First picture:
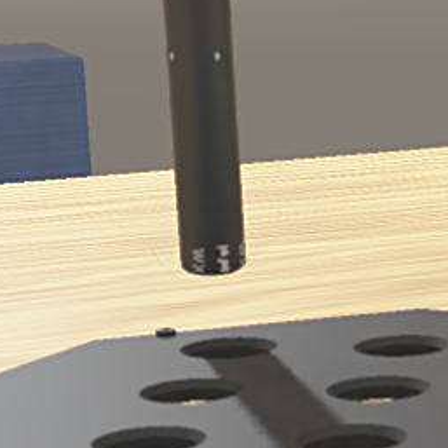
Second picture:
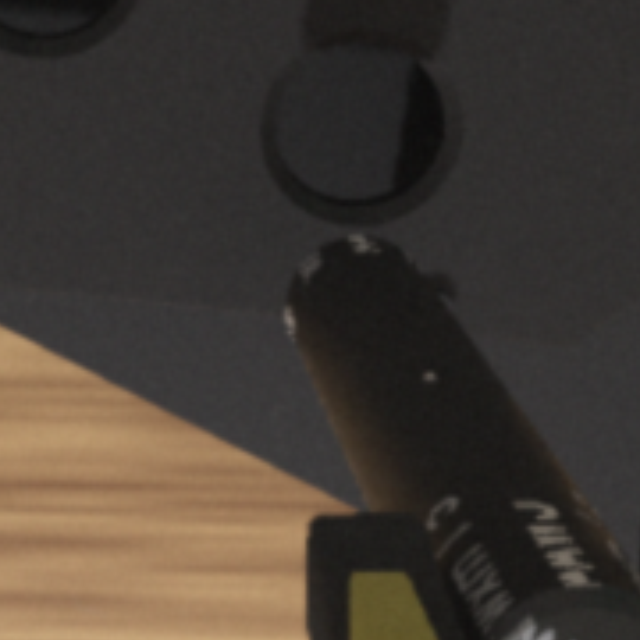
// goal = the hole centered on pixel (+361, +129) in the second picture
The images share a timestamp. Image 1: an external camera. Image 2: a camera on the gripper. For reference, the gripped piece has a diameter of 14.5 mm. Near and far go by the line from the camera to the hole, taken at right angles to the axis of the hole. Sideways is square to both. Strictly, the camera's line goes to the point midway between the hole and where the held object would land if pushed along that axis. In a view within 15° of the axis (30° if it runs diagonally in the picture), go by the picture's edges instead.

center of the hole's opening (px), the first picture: (228, 347)
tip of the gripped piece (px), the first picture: (213, 268)
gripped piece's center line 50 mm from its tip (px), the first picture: (199, 45)
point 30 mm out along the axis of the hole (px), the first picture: (221, 212)
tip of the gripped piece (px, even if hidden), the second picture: (356, 303)
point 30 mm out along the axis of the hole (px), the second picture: (401, 212)
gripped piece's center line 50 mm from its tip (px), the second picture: (449, 465)
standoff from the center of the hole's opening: 15 mm
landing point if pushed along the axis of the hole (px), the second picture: (339, 257)
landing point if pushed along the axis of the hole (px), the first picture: (217, 334)
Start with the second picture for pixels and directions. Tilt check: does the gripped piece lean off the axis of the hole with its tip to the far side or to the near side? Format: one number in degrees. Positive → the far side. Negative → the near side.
+3.0
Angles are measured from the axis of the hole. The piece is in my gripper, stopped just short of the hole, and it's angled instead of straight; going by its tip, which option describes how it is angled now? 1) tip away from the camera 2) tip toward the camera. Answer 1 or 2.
1
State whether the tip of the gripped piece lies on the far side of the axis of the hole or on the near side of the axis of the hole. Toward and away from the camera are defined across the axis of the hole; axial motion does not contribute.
far side
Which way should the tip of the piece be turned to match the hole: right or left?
Right
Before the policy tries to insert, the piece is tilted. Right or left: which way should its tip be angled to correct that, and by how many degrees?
Right, 3.0 degrees
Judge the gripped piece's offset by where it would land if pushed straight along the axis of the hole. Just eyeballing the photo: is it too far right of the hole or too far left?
It's too far left.
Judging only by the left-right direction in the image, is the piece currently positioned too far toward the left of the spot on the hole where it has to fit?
Yes
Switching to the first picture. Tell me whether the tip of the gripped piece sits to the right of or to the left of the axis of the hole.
left
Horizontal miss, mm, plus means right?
-2 mm
